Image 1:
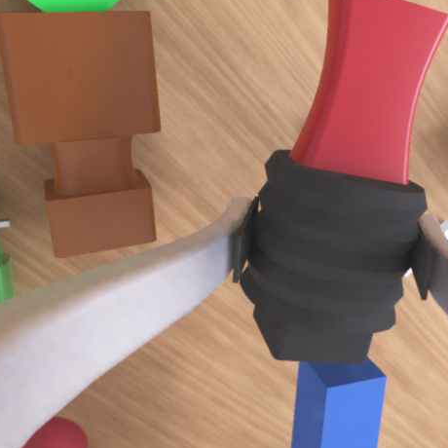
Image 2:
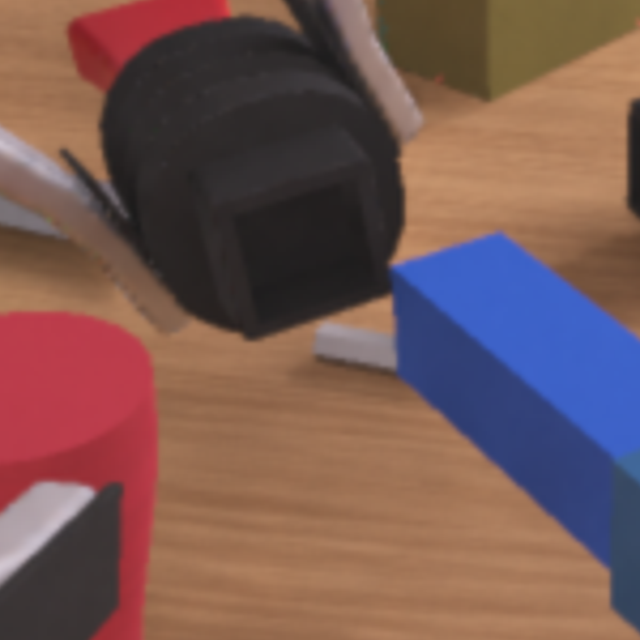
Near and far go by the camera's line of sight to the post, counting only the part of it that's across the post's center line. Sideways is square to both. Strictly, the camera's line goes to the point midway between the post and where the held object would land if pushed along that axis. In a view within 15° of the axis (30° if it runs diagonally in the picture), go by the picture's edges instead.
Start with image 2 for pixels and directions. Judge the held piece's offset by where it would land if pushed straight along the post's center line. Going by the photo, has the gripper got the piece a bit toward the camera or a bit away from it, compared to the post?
A bit toward the camera, 13 mm.
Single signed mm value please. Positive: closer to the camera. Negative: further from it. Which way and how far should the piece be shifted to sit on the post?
-13
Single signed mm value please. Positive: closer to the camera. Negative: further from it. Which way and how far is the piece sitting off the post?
13
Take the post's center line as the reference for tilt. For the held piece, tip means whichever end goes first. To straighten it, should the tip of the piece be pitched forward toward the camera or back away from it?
The tip should be pitched back away from the camera.
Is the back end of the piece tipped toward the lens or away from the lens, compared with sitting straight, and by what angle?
Away from the lens, 5°
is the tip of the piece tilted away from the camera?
no
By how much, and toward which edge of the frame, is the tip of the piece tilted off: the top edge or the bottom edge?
7° toward the bottom edge
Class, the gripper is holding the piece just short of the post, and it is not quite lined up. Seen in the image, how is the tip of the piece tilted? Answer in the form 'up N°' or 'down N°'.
down 7°
